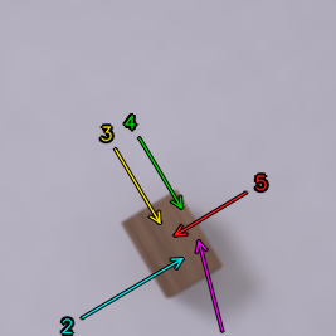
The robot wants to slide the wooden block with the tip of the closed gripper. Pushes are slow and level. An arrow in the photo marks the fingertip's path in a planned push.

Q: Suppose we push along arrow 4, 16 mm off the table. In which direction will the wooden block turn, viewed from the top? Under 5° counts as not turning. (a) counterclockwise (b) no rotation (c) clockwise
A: c

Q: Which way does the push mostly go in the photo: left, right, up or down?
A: down

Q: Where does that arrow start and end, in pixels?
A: From (139, 137) to (181, 207)
